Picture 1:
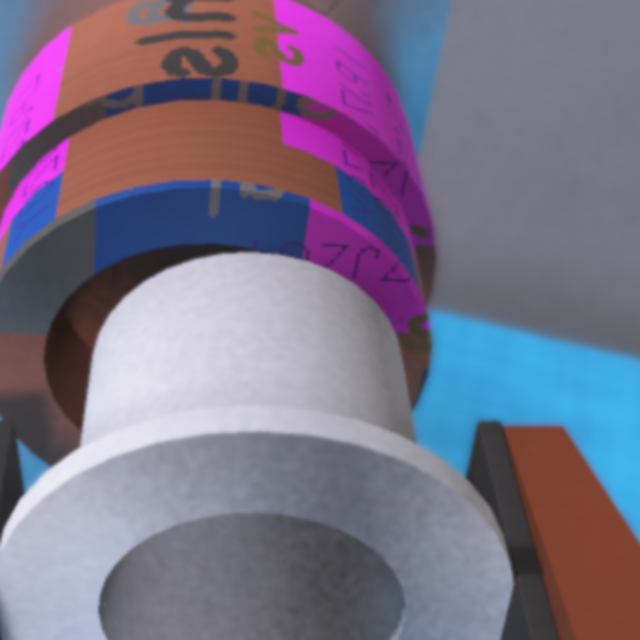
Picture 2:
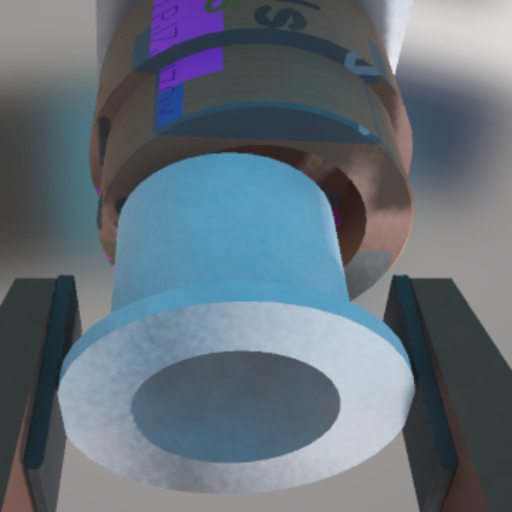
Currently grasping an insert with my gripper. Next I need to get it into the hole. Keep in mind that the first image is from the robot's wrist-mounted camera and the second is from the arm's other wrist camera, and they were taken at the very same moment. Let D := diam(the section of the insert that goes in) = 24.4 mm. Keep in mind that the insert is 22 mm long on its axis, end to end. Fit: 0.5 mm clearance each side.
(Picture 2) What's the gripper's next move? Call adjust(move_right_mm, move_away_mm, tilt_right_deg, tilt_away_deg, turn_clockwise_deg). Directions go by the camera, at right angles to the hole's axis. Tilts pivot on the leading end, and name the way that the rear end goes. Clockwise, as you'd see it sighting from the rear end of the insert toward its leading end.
adjust(3.4, 0.5, -1, -2, 0)
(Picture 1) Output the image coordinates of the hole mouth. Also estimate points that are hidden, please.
[203, 367]
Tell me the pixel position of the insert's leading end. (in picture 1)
[246, 375]
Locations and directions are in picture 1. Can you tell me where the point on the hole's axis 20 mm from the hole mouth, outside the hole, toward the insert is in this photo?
[202, 582]
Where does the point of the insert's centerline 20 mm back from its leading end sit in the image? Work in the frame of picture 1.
[250, 586]
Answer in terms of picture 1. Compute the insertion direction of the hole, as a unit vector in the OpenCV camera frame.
[0.01, -0.60, 0.80]
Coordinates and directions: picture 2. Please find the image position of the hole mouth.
[255, 230]
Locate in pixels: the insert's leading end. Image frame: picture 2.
[225, 232]
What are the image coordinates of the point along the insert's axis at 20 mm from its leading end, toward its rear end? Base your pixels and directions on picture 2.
[234, 390]
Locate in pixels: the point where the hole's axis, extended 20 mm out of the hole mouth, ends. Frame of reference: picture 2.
[267, 382]
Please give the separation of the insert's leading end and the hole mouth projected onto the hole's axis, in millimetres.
0.6 mm
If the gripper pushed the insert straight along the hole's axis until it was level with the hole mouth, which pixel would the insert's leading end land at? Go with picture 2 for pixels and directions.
[225, 228]
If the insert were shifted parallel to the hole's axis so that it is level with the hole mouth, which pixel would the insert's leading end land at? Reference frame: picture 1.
[246, 370]
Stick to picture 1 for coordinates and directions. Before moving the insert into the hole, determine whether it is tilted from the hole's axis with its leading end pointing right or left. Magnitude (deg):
Right, 1°
